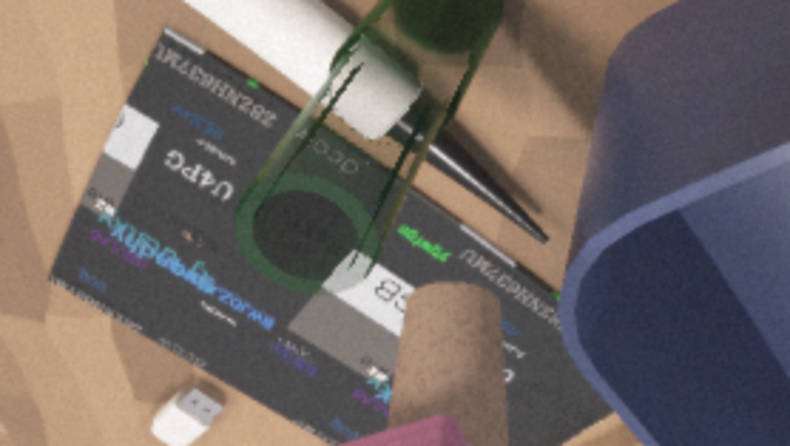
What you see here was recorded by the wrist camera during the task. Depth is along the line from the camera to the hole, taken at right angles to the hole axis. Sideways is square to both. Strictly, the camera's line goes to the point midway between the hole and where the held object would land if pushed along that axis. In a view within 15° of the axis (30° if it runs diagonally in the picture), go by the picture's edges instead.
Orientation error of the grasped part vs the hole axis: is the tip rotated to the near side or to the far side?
near side
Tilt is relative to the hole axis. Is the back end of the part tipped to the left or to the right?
right
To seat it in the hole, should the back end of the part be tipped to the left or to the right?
left
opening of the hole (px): [305, 236]
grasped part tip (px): [453, 304]
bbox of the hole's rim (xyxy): [252, 190, 359, 280]
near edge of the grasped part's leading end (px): [471, 284]
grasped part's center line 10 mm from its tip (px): [449, 376]
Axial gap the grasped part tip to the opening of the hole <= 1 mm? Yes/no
no
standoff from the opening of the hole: 9.1 mm
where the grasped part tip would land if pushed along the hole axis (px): [467, 262]
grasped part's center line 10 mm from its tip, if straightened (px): [436, 357]
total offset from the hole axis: 22.7 mm
